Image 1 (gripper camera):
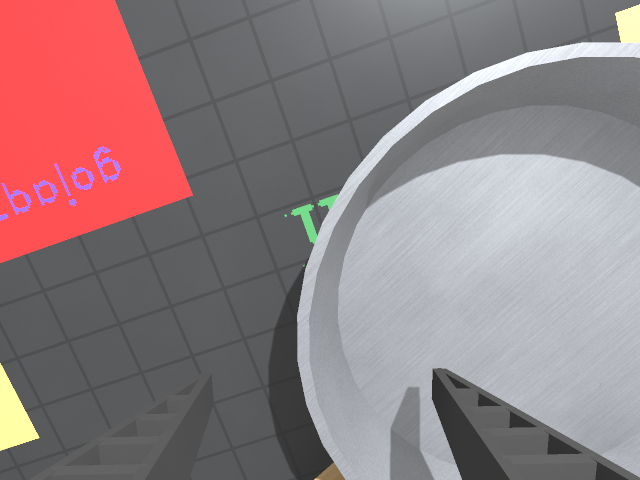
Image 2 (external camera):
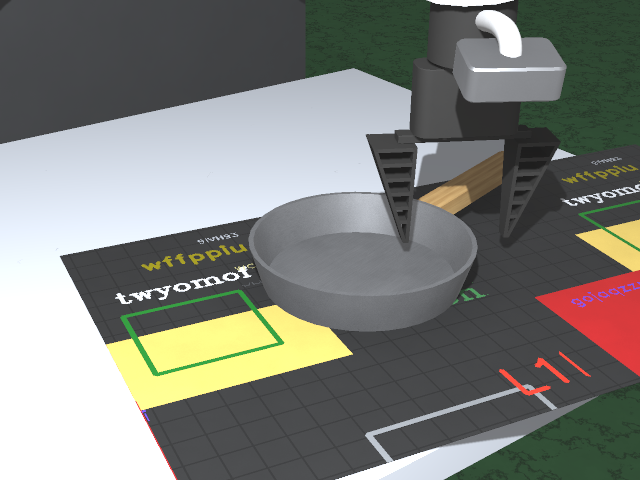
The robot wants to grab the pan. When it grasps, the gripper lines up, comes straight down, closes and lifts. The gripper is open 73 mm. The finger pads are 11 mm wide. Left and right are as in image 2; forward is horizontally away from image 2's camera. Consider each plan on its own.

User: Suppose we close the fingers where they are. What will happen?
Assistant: It swings in the fingers, since they grip too far from its center of mass.

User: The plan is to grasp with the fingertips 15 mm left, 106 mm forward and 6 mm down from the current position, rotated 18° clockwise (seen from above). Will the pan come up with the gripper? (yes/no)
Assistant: no
